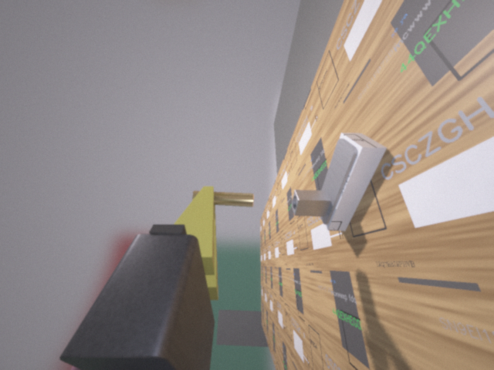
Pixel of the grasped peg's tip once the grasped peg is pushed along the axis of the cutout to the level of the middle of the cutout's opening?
(291, 201)

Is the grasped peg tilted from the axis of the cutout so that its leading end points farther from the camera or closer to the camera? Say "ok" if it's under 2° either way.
closer

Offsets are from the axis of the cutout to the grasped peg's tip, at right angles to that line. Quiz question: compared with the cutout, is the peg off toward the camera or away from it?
Away from it

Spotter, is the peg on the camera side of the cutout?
No

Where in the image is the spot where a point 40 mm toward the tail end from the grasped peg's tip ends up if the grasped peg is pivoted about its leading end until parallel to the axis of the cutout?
(216, 199)

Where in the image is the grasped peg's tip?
(253, 200)

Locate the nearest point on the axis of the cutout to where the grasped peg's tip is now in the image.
(253, 201)

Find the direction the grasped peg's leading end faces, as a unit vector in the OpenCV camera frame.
[0.99, 0.04, -0.13]

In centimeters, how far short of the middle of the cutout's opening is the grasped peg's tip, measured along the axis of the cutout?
4.10 cm

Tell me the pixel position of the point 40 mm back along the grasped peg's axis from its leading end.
(217, 199)

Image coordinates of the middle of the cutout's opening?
(294, 202)

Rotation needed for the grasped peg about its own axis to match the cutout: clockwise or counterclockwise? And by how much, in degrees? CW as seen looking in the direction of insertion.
Can't tell exactly from this view: somewhere between 13.0° clockwise and 20.0° counterclockwise. I'd look again from closer, or from another side.

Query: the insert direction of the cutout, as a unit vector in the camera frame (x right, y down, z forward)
[1.00, 0.02, -0.02]
